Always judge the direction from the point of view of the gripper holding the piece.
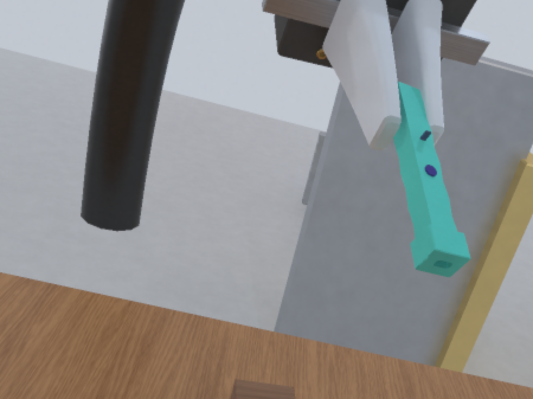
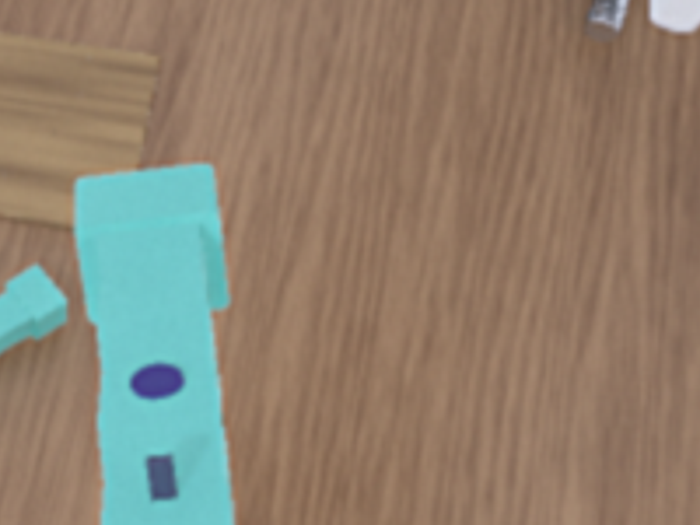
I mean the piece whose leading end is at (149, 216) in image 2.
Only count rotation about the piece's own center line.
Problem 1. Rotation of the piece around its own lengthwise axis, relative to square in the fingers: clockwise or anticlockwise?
Anticlockwise
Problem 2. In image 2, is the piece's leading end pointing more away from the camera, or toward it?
Away
